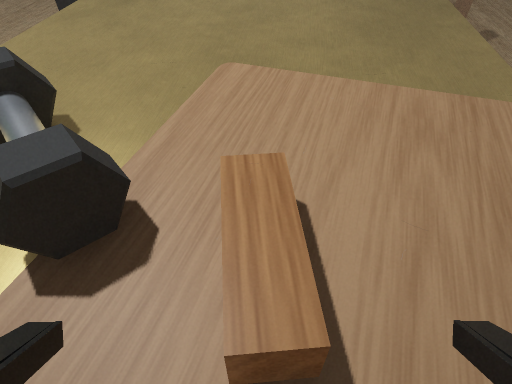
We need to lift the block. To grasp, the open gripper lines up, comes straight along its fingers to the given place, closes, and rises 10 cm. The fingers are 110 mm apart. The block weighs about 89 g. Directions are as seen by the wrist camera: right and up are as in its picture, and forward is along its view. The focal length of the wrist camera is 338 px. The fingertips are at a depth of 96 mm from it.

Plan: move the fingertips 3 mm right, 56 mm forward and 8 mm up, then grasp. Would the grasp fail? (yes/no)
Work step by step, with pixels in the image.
Open fingertips: (141, 264) and (385, 263)
Their height above the table: 30 mm
Way in: clear.
The fingers overlap it by 11 mm from their tips.
Width at the pads: 38 mm
Once gripped, the pads press on it about 5° from head-on.
Weight: about 89 g
Center of mass: (261, 248)
The pads can hold that.
Answer: no
